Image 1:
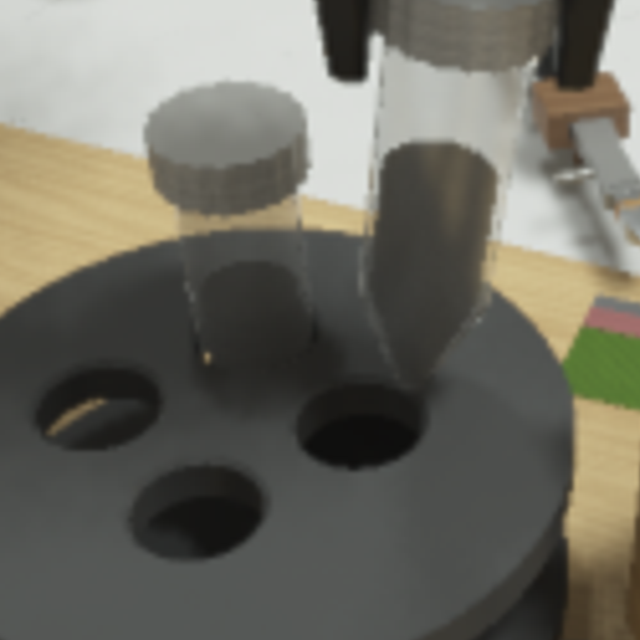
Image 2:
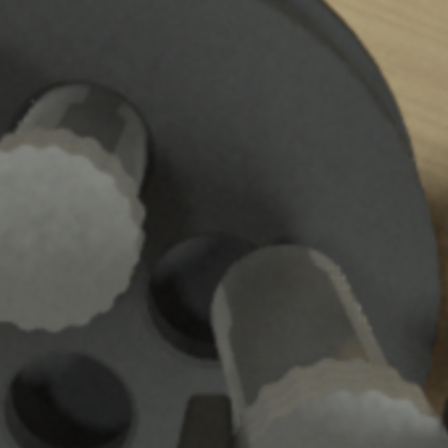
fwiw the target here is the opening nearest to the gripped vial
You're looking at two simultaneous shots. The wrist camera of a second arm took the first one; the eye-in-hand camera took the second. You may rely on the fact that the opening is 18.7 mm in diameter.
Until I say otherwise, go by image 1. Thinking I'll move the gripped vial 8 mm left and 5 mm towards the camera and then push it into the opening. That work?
No. Swing the gripped vial's back end 8° left, pivoting on its tip. Then make that move, and push it straight in.
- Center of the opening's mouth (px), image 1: [358, 420]
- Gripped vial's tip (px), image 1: [411, 380]
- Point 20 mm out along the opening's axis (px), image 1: [349, 310]
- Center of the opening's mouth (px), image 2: [212, 301]
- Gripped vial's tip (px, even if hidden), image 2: [266, 267]
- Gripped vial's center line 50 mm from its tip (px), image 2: [325, 430]
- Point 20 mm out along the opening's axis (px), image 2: [205, 358]
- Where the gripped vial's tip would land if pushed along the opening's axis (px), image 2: [266, 261]
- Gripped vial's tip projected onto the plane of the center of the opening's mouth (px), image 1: [412, 393]
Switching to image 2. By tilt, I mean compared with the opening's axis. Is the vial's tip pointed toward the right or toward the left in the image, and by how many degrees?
Toward the left, 8°
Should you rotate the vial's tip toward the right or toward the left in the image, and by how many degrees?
Toward the right, 8°
